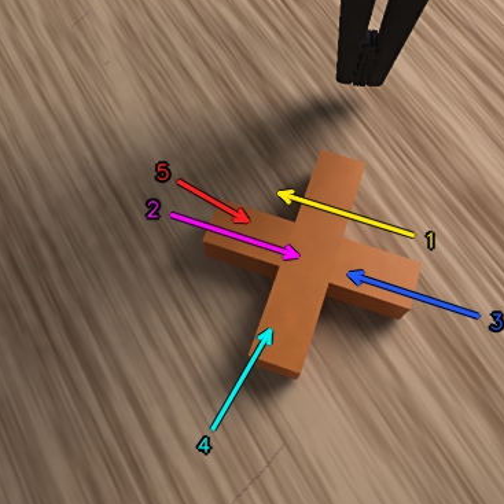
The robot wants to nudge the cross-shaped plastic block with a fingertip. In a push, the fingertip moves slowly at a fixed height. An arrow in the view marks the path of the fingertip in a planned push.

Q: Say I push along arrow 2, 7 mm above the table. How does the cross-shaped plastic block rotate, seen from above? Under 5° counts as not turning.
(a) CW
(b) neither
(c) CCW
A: b
